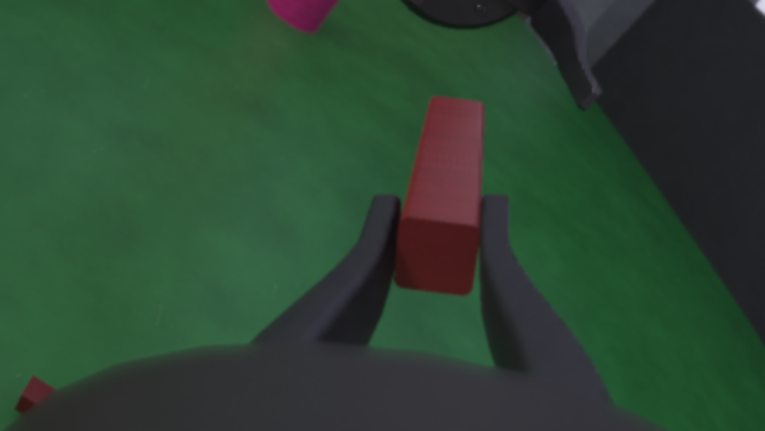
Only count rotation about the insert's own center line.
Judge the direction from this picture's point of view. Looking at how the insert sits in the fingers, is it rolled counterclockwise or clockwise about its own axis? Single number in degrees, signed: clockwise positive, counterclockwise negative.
8
